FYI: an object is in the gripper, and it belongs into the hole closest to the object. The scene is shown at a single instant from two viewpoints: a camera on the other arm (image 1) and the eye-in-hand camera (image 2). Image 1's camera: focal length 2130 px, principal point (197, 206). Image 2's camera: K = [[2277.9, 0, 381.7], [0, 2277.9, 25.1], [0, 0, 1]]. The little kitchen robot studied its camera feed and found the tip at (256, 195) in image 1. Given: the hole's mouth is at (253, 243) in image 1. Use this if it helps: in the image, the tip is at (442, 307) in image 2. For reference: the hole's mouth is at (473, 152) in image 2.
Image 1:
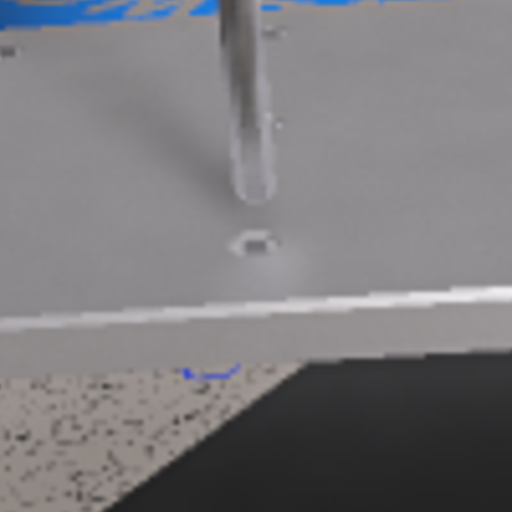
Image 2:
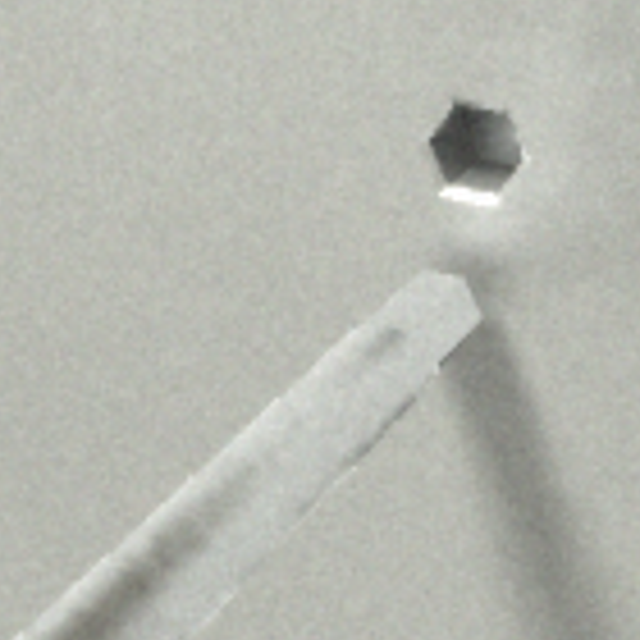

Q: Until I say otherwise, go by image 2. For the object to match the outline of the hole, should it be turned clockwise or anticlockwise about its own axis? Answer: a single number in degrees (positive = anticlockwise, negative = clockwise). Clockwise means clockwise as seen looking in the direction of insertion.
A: -1

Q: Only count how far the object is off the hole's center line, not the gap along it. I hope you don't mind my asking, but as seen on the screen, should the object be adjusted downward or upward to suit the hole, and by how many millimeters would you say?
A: Upward, 8.9 mm

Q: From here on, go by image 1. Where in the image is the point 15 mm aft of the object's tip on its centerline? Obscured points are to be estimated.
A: (245, 80)

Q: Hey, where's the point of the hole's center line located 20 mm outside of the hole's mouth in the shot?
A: (238, 86)

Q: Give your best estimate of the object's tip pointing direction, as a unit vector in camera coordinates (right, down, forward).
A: [0.09, 0.92, 0.39]

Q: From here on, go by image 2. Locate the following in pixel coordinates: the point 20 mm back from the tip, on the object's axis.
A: (309, 438)

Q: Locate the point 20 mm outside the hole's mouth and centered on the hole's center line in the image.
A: (345, 262)

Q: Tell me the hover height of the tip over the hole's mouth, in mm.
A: 2.5

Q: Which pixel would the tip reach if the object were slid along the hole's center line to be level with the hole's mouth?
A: (456, 293)

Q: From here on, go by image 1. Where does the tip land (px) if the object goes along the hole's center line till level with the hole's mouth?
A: (257, 214)
